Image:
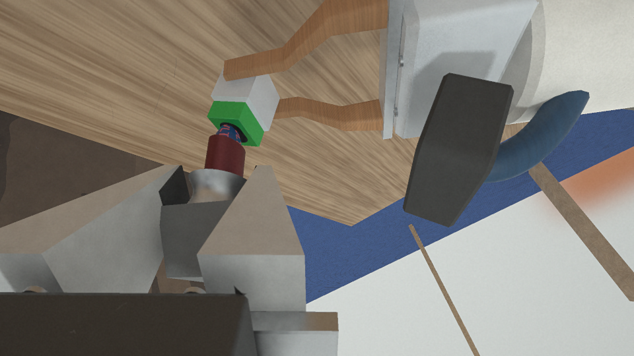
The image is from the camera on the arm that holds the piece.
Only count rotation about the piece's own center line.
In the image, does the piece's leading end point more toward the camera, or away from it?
Away
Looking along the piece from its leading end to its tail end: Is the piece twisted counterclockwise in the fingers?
No
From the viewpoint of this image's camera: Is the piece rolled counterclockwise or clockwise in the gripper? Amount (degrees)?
Counterclockwise, 15°
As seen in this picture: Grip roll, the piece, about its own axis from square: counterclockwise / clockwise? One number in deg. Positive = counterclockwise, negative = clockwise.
15
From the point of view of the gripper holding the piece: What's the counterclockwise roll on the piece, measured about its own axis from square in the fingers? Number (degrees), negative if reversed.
15
